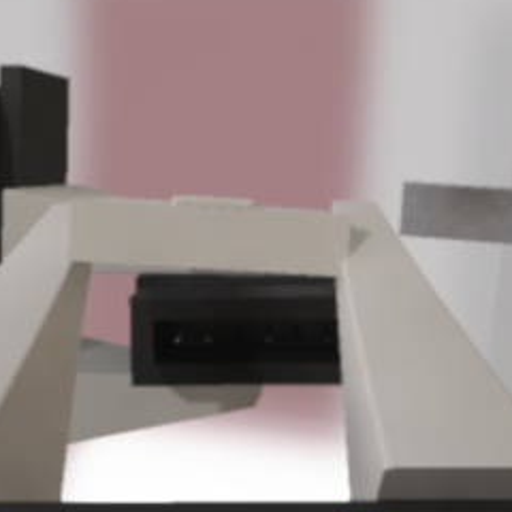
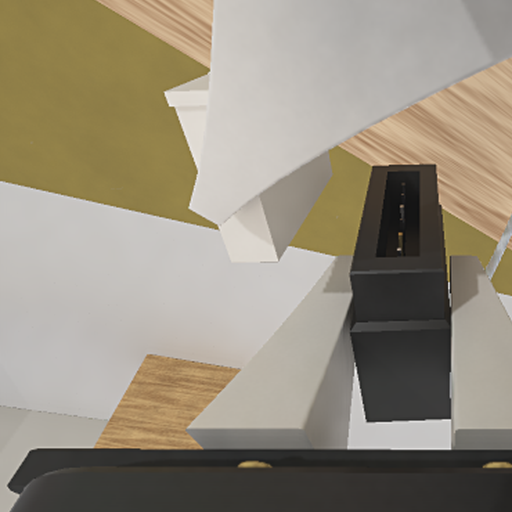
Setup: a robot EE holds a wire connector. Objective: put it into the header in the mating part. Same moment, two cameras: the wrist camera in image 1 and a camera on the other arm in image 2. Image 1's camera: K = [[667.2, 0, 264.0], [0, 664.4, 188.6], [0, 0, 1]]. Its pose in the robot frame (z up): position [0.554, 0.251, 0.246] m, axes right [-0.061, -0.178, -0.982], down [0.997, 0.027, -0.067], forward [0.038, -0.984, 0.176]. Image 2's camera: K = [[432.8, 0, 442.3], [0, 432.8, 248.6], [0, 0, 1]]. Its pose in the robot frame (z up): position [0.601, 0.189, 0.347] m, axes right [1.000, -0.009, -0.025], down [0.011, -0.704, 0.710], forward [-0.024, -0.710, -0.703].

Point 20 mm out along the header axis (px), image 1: (250, 373)
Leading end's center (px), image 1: (216, 226)
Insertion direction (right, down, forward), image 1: [0.01, -0.04, 1.00]
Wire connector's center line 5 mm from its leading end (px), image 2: (285, 190)
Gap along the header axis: 3.3 mm
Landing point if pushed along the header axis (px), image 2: (294, 225)
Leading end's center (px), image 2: (291, 212)
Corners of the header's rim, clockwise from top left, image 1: (152, 320), (353, 318), (353, 363), (153, 364)
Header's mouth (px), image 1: (253, 341)

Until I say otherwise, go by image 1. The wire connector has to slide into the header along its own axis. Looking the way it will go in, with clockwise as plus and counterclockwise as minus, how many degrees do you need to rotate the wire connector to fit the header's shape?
-4°

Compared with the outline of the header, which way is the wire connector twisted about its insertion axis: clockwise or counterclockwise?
It's twisted clockwise.
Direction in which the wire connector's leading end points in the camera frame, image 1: [-0.05, 0.00, 1.00]
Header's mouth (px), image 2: (401, 207)

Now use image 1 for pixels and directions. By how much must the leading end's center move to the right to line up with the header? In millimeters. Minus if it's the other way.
6.9

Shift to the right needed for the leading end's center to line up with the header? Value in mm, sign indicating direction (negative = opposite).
6.9
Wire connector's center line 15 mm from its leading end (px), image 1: (213, 231)
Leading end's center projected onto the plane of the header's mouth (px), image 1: (217, 224)

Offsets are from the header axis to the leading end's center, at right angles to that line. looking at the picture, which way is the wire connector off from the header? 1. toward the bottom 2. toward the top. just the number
2

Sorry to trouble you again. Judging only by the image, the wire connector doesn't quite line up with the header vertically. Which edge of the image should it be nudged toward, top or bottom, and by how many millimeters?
Bottom, 23.1 mm

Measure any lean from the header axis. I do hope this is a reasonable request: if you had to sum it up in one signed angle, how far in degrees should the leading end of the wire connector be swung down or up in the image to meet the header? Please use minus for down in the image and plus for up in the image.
+2°
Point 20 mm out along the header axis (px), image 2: (395, 123)

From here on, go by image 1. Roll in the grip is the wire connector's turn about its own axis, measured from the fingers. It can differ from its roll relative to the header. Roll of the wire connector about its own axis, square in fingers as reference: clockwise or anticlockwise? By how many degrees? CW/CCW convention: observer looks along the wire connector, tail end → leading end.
4° clockwise
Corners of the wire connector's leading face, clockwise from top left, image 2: (299, 176), (333, 175), (278, 262), (232, 263)

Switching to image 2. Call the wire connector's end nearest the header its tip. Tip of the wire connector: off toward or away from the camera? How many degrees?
Toward, 3°
